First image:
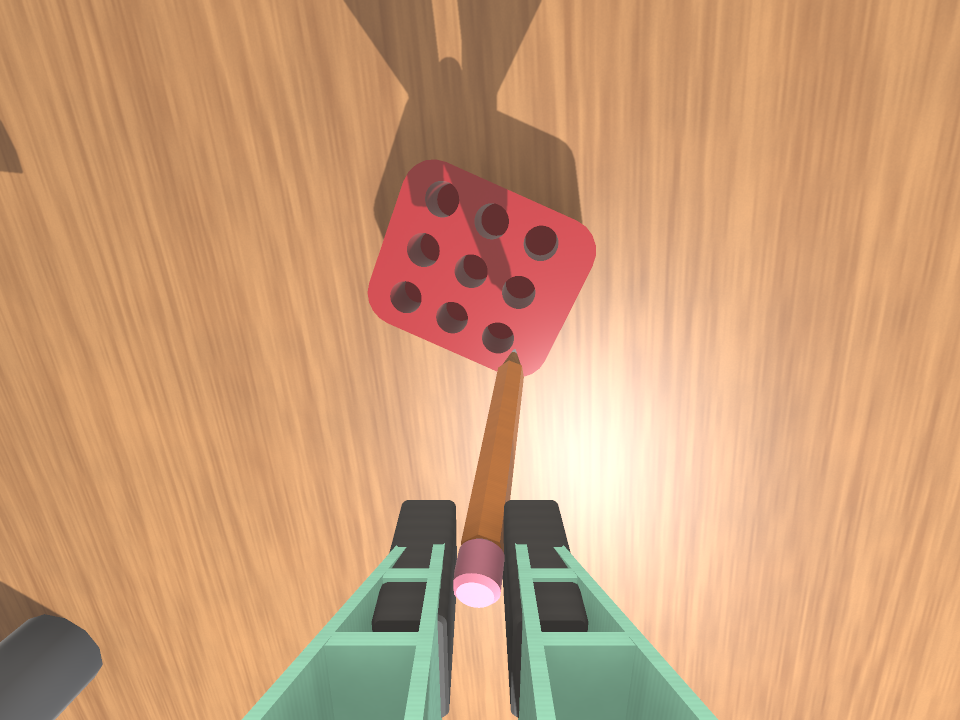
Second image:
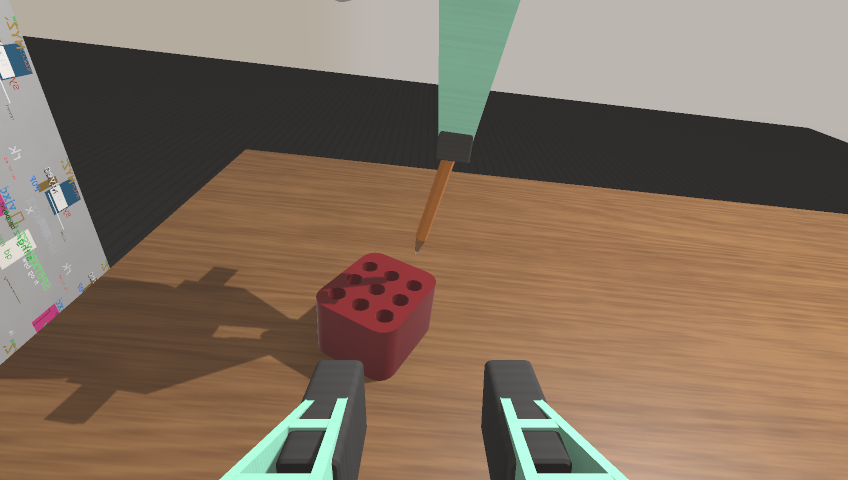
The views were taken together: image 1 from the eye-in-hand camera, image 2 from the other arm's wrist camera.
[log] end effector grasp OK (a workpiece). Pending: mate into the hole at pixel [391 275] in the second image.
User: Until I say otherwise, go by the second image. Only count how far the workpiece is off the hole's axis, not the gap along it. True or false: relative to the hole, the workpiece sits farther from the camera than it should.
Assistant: False

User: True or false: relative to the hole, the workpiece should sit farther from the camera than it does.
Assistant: True

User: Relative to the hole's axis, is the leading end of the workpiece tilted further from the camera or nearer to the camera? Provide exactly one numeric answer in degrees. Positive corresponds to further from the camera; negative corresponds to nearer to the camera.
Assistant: 2

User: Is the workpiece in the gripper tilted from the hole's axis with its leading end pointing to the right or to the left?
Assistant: Left

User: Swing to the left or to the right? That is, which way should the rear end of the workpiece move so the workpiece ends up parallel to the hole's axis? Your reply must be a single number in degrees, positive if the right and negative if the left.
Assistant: -10

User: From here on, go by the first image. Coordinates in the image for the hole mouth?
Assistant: (518, 292)

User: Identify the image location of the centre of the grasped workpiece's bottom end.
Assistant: (514, 350)

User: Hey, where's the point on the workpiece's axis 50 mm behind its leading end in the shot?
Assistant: (499, 443)

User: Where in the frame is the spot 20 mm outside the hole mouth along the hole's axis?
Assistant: (516, 303)

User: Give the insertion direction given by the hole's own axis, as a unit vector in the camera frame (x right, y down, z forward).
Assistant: [0.12, -0.31, 0.94]

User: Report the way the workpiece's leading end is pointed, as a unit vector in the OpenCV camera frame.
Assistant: [0.14, -0.47, 0.87]

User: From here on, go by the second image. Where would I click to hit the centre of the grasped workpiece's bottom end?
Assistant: (415, 254)

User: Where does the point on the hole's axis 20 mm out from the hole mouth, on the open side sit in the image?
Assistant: (393, 253)

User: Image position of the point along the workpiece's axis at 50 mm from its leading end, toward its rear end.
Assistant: (436, 194)

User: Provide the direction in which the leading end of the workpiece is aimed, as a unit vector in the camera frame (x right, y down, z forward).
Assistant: [-0.28, 0.79, 0.54]

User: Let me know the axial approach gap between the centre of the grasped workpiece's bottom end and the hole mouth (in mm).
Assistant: 21.4 mm

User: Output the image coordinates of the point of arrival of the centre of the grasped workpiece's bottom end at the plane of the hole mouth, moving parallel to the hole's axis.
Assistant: (412, 278)

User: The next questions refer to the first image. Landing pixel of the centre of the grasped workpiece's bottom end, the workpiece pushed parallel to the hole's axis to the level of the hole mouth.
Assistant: (517, 333)
